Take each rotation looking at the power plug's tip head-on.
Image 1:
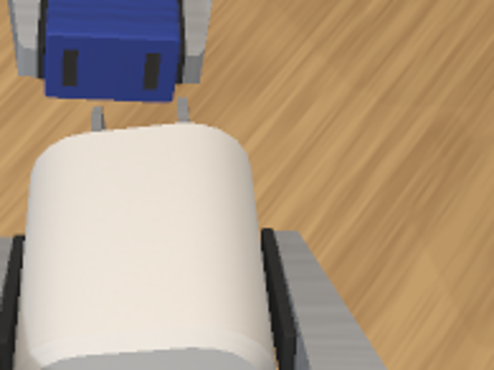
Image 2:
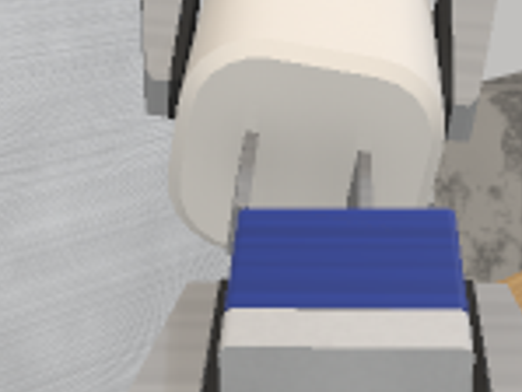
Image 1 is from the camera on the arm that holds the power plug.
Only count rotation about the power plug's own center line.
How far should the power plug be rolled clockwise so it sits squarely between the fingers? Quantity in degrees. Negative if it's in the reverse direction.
-6
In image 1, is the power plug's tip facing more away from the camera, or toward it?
away
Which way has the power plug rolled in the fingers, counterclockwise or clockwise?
clockwise
